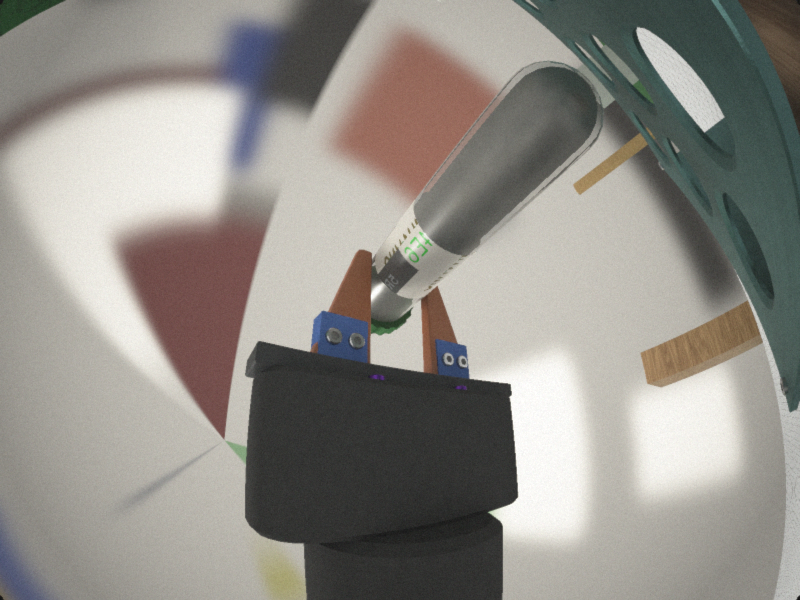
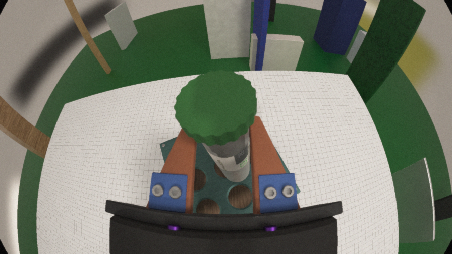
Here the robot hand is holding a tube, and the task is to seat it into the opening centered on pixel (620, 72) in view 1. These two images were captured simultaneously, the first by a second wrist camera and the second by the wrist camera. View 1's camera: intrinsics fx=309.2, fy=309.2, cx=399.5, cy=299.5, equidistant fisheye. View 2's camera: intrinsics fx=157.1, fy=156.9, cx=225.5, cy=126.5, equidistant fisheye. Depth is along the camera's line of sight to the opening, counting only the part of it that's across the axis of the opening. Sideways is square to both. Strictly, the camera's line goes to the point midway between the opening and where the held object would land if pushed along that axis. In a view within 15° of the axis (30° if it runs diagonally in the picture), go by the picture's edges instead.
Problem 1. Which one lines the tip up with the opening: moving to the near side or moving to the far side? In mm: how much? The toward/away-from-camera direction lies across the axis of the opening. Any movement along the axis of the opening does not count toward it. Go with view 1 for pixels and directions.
far side, 16 mm

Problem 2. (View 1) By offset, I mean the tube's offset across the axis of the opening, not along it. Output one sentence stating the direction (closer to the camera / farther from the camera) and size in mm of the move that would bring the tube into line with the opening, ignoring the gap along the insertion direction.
Move it 16 mm farther from the camera.

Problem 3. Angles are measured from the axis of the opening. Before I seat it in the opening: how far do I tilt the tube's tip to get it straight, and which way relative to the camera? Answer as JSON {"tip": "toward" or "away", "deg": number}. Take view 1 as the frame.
{"tip": "away", "deg": 3}

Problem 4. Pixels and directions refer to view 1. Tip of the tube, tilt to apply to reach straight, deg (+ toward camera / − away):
-3°

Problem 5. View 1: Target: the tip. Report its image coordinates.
(585, 76)

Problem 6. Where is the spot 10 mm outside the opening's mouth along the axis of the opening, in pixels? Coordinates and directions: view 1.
(596, 91)

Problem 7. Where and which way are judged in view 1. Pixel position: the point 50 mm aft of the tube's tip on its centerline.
(469, 199)

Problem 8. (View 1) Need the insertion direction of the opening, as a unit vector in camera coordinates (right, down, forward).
[0.52, -0.41, -0.75]

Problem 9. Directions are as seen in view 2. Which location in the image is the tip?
(237, 172)

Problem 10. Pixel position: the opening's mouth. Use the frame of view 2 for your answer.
(225, 166)

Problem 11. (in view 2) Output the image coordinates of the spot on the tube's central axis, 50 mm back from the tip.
(232, 158)

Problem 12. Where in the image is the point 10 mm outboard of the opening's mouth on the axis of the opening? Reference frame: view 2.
(225, 164)

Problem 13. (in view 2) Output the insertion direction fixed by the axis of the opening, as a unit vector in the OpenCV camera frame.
[0.05, 0.49, 0.87]

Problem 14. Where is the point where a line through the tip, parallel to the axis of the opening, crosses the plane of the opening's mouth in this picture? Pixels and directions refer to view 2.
(237, 174)

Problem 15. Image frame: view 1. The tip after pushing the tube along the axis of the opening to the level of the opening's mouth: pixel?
(614, 51)
